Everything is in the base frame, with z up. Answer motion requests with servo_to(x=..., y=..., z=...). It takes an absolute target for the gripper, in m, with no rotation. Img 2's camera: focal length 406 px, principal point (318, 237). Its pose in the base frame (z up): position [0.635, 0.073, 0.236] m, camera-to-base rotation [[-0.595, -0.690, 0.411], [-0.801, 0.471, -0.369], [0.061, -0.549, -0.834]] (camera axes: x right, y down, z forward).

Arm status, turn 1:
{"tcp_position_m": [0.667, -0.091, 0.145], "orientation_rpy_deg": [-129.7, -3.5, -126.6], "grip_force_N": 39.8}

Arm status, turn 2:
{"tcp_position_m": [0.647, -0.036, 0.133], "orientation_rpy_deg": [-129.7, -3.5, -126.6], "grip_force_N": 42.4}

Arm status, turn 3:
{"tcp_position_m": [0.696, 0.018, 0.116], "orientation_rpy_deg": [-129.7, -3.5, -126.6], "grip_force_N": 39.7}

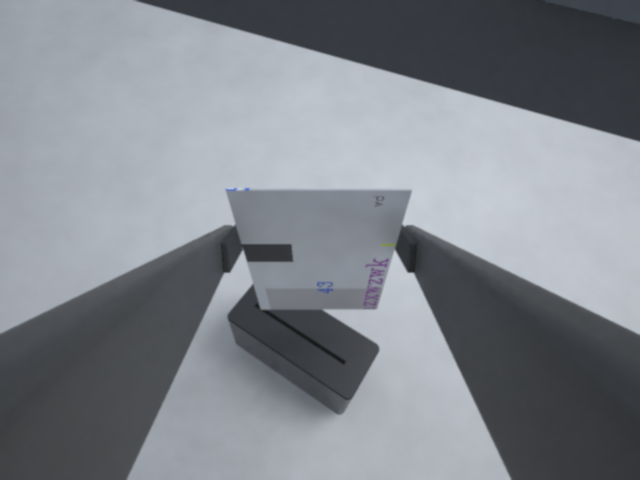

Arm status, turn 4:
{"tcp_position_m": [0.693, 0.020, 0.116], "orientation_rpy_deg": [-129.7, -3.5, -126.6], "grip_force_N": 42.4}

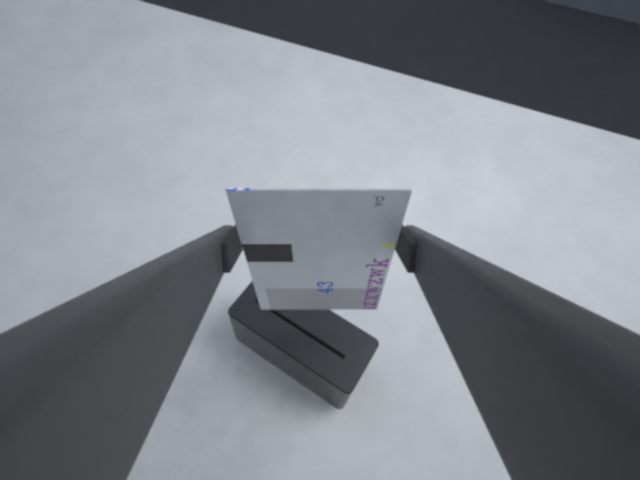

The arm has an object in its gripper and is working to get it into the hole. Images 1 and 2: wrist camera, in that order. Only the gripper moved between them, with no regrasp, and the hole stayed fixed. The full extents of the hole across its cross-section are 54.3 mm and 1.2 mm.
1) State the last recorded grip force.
42.4 N
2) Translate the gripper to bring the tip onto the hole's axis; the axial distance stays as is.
servo_to(x=0.697, y=0.028, z=0.116)
